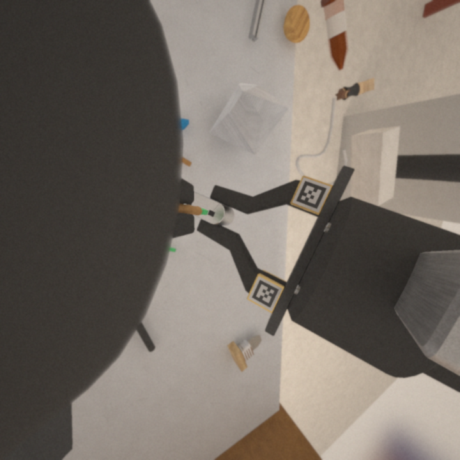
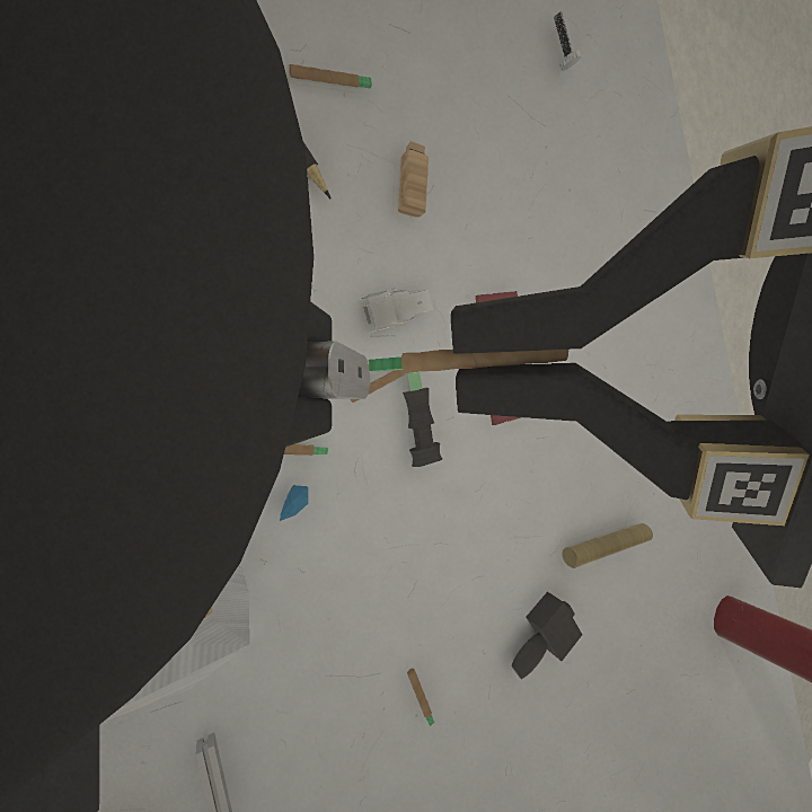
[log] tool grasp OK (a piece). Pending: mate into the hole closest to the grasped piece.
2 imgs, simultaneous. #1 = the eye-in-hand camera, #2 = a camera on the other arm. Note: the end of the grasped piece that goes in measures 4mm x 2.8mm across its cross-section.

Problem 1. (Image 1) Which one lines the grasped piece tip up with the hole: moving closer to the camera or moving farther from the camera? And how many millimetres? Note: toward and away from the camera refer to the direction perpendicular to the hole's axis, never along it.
0.1 mm closer
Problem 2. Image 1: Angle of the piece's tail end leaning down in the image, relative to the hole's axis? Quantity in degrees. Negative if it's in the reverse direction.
+3.6
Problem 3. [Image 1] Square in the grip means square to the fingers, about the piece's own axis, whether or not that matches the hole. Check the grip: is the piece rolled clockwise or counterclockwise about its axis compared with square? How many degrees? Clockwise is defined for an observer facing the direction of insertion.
Can't tell exactly from this view: somewhere between 58.0 degrees clockwise and 16.0 degrees clockwise. I'd look again from closer, or from another side.
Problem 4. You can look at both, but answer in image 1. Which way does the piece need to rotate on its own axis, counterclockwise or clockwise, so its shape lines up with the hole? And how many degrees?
Can't tell exactly from this view: somewhere between 28.0 degrees clockwise and 14.0 degrees counterclockwise. A closer look or another angle would help.
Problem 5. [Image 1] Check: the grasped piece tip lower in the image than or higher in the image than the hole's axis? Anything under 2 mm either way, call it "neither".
neither
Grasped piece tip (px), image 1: (205, 211)
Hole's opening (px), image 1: (211, 213)
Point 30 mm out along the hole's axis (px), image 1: (182, 206)
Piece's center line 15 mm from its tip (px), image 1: (190, 210)
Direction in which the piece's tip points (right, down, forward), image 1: [0.39, -0.02, 0.92]
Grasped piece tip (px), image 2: (370, 365)
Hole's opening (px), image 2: (341, 365)
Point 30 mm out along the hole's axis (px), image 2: (461, 364)
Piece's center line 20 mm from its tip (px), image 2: (451, 359)
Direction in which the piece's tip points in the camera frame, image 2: [-0.98, 0.06, 0.17]
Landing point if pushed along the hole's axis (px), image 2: (341, 366)
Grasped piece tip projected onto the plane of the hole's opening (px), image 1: (211, 213)
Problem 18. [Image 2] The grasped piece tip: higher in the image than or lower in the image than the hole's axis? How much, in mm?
0.1 mm lower
